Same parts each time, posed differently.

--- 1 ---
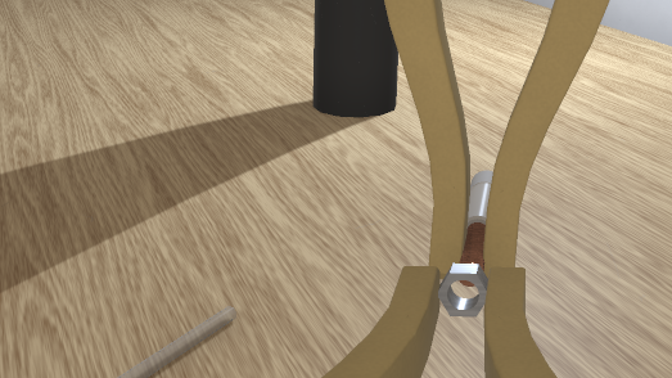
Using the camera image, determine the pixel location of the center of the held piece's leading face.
[466, 284]

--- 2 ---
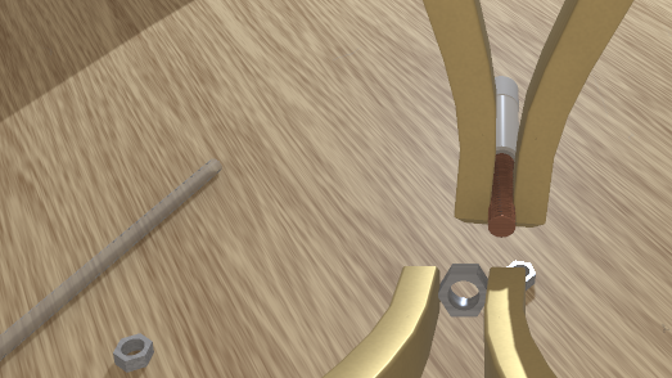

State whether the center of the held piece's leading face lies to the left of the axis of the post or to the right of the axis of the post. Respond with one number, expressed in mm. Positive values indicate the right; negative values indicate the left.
-7.3

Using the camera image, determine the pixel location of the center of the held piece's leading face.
[465, 283]

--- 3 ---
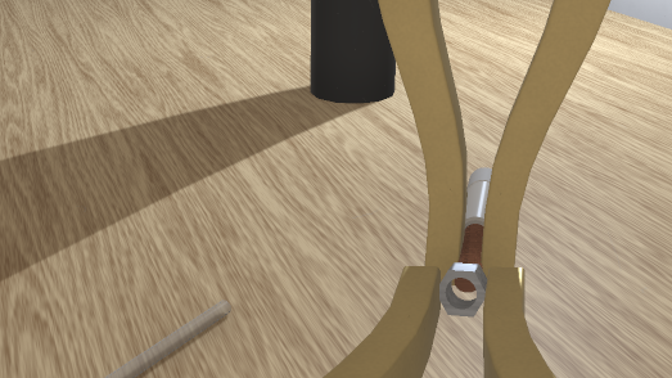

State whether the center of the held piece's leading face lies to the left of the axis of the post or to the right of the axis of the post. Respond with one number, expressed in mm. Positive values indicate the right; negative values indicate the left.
0.0

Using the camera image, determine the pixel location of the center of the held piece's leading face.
[466, 285]

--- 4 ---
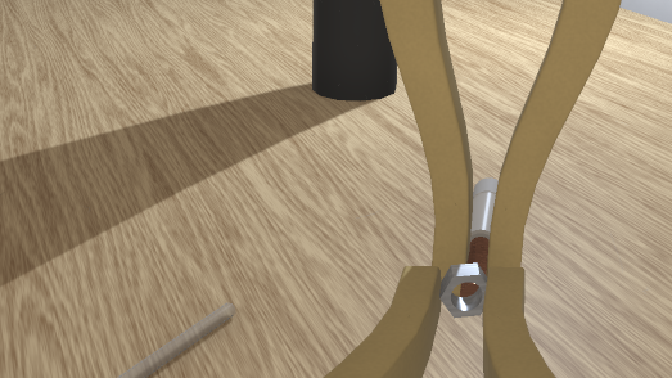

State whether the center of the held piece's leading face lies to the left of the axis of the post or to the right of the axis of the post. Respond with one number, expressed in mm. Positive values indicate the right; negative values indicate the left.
-2.3

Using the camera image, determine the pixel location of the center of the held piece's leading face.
[464, 283]

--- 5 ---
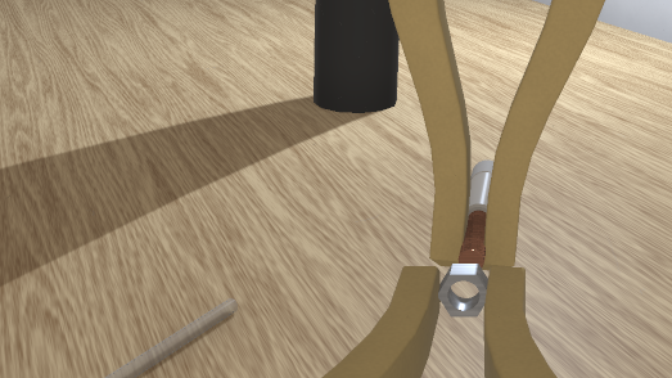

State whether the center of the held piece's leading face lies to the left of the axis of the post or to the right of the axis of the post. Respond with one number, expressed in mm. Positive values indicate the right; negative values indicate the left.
-0.2

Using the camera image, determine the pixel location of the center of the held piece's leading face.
[465, 283]

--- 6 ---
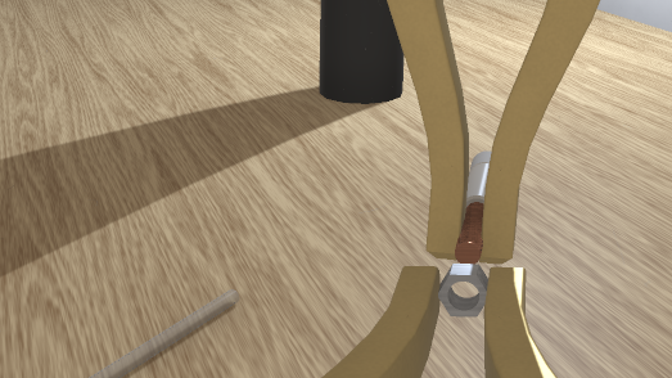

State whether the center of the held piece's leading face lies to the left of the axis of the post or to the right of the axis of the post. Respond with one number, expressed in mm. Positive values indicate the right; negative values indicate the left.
1.1

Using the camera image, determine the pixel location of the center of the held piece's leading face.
[466, 283]

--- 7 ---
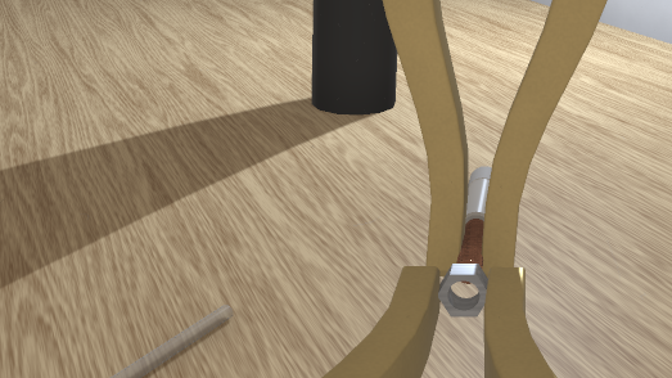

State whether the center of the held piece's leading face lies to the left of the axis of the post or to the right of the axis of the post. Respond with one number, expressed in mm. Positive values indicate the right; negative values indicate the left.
0.0

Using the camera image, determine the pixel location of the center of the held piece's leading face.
[465, 283]
